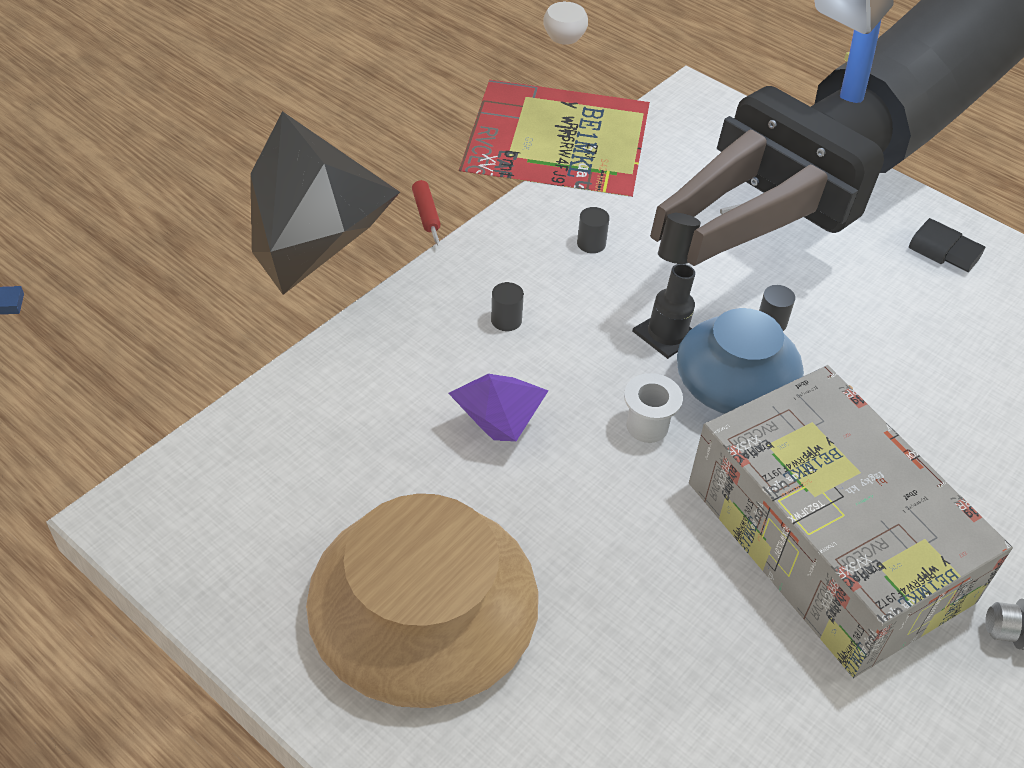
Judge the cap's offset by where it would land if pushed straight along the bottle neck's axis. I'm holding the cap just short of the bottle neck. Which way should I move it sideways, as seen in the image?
Right.
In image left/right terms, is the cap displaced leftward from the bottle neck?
Yes
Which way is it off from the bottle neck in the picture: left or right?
Left
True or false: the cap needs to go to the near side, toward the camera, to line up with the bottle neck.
False
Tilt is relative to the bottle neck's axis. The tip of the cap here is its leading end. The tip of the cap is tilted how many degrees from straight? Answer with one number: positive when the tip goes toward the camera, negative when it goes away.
+18°
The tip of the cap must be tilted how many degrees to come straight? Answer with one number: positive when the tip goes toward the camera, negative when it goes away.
-18°
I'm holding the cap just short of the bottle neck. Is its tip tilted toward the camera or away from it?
Toward the camera.
